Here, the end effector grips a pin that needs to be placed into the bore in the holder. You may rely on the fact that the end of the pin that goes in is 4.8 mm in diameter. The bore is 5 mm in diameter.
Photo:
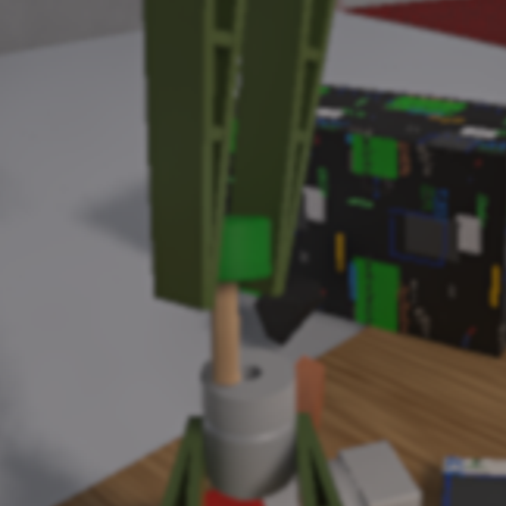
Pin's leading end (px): [226, 382]
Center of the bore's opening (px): [247, 372]
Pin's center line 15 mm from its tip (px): [223, 296]
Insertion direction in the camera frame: [0.02, 0.91, 0.41]
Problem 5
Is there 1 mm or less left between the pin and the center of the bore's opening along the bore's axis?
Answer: Yes
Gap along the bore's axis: 0.8 mm
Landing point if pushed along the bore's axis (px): [226, 386]
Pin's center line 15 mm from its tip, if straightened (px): [223, 306]
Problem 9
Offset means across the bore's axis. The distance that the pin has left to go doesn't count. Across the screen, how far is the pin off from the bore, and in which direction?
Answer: 3.8 mm to the left
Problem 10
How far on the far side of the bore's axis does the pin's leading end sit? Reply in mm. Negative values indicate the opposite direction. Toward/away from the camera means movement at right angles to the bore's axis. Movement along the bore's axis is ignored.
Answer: -4.3
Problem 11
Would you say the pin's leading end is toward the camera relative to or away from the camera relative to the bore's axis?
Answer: Toward
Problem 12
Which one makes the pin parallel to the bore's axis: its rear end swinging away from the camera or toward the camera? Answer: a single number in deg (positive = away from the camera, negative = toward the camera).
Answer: -19
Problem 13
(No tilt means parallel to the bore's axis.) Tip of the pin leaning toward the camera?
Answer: Yes
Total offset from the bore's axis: 5.7 mm
